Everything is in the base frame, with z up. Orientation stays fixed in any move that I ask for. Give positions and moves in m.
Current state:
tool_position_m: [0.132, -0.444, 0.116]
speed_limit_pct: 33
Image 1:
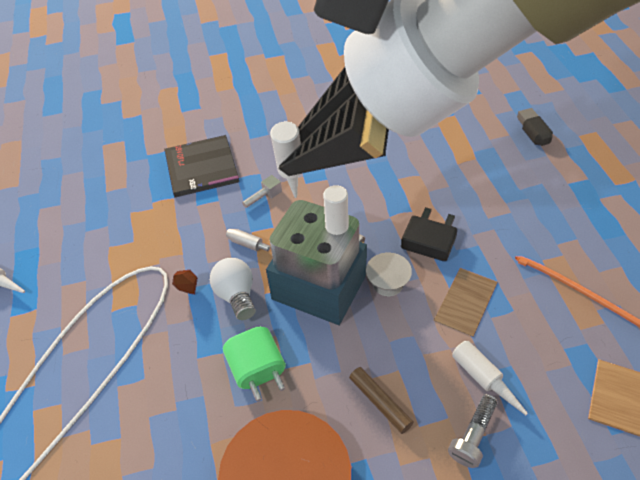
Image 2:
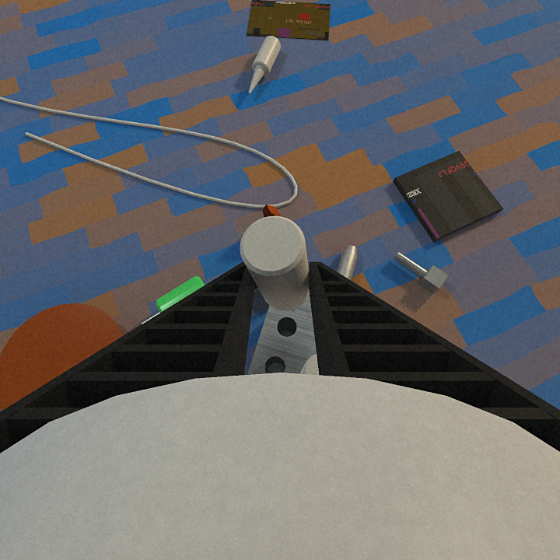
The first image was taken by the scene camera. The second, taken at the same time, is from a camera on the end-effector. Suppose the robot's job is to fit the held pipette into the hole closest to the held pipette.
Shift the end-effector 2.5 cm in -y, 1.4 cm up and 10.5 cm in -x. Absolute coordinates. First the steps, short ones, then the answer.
Now at [0.132, -0.444, 0.116]
Move by [-0.105, -0.025, 0.014]
x: 0.132 - 0.105 = 0.027
y: -0.444 - 0.025 = -0.469
z: 0.116 + 0.014 = 0.130
Answer: [0.027, -0.469, 0.130]
